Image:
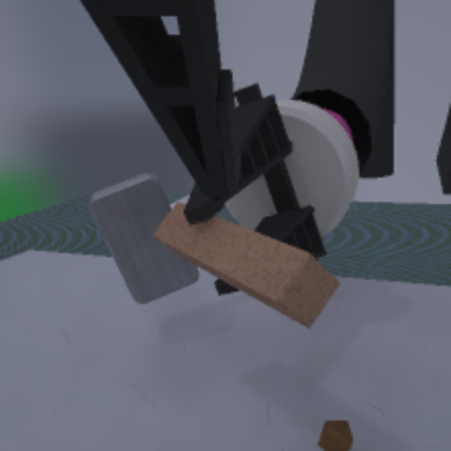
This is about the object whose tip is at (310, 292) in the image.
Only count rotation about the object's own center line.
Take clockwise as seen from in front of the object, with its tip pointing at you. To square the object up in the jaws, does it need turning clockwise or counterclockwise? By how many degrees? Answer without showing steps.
clockwise, 30 degrees
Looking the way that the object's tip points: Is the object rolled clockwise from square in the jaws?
yes
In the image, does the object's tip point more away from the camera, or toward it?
toward
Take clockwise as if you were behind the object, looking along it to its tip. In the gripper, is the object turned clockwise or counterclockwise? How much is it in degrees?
clockwise, 30 degrees
